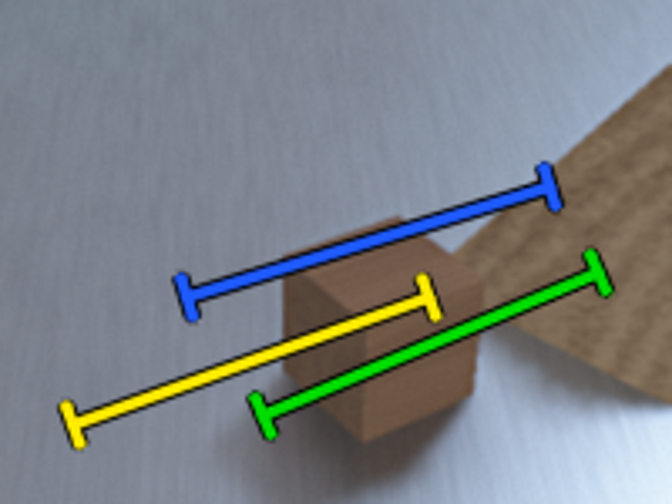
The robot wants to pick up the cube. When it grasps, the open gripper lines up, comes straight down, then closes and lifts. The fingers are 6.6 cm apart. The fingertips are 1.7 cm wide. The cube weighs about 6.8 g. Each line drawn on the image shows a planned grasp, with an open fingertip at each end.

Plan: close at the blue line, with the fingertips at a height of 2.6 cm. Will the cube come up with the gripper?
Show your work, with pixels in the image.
Open fingertips: (186, 297) and (549, 186)
Way in: clear.
Between the pads: nothing. They close 0.4 cm short of it.
Answer: No.
